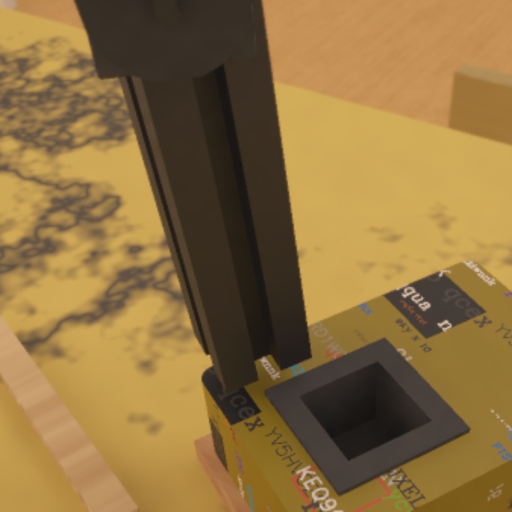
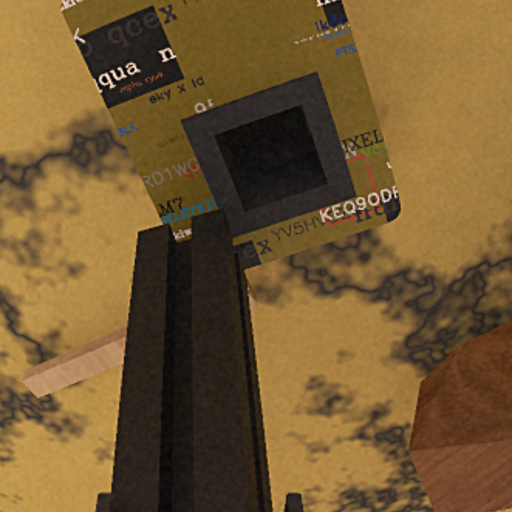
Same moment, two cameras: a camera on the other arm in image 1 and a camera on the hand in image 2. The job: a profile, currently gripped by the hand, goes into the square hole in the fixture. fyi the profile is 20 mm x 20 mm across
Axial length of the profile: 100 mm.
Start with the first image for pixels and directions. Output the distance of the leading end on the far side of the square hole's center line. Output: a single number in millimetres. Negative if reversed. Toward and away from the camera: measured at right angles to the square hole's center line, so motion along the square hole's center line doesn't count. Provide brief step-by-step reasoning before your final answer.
The first image: leading end at (251, 346), square hole at (364, 408)
The second image: leading end at (193, 254), square hole at (272, 159)
Let g be the gap along the axis, d the offset away from the first image's camera, and s the offset to the right in the first image
s ≈ -23.6 mm
In the first image it looks 12.8 mm out along the axis: 0.65 g + 0.75 d + 0.08 s = 12.8
In the second image it looks -22.9 mm across the axis (right is positive): -0.93 d + 0.38 s = -22.9
Solving: g = 5.3 mm, d = 15.0 mm
=> 15.0
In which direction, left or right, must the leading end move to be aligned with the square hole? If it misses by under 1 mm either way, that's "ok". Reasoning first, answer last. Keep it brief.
Leading end at (251, 346), square hole at (364, 408)
Gap along the axis ≈ 5.1 mm
Pushed straight in, it lands at (253, 362)
Its miss has a component of 108.0 px left
Scale that way ≈ 4.58 px/mm
Offset = 108.0 / 4.58 = 23.6 mm
=> Right
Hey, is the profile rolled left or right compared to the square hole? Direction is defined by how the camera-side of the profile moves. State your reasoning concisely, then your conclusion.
Across its leading end, its midline runs from (210, 363) to (292, 329)
Matched to the square hole, that would run from (211, 365) to (291, 327)
So it's rolled about 4° left
=> Left
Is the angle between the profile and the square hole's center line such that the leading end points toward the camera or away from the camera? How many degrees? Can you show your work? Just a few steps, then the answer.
Leading end at (251, 346)
50 mm back along its center line: (208, 150)
If it were straight, that would be at (228, 143)
The difference has a component of 4.8 px toward the camera
At about 3.08 px/mm, that's 4.8 / 3.08 = 1.6 mm
Its tail end leans asin(1.6 / 50) = 2° that way, so its leading end points away from the camera
=> Away, 2°
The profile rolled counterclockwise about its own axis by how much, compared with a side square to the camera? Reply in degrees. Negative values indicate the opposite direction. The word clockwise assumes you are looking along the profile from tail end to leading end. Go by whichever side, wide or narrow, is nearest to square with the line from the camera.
14
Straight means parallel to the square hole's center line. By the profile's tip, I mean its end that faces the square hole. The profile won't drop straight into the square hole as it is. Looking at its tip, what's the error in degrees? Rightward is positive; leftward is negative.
+4°
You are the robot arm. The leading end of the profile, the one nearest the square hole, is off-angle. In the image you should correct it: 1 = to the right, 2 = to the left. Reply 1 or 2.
2
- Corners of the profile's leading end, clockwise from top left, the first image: (194, 335), (274, 302), (312, 357), (227, 393)
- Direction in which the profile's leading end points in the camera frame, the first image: [0.13, 0.64, 0.75]
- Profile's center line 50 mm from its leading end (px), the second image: (196, 422)
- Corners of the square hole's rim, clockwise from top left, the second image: (213, 135), (301, 104), (328, 183), (245, 211)
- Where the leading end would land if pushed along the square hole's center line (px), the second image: (193, 243)
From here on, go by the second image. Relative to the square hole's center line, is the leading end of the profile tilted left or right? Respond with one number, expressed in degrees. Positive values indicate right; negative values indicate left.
-1
